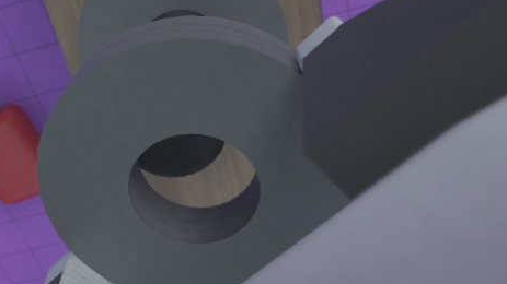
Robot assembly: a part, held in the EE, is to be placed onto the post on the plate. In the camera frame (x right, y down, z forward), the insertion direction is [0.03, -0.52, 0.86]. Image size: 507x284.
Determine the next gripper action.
Shift the part 6.0 mm left and 4.2 mm towards the camera. Then guide it straight on.

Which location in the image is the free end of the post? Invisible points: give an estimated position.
(169, 133)

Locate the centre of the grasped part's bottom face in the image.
(197, 158)

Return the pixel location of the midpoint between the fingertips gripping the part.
(199, 182)

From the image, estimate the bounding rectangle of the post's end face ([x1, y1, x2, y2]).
[123, 89, 216, 173]

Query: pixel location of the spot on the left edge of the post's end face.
(122, 128)

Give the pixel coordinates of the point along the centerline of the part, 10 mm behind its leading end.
(194, 185)

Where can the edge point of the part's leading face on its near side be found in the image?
(215, 16)

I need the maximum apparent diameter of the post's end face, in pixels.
95 px

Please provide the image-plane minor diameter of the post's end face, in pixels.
84 px

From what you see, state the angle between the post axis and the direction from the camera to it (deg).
27 degrees

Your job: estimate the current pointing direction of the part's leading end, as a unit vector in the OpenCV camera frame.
[0.06, -0.54, 0.84]

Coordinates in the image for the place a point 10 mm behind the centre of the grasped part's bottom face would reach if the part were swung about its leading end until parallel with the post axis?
(196, 184)

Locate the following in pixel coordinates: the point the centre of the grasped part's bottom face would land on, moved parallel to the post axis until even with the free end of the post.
(197, 155)

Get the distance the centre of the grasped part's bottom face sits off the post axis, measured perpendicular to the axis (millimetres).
7.3 mm

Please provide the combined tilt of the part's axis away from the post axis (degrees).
2 degrees
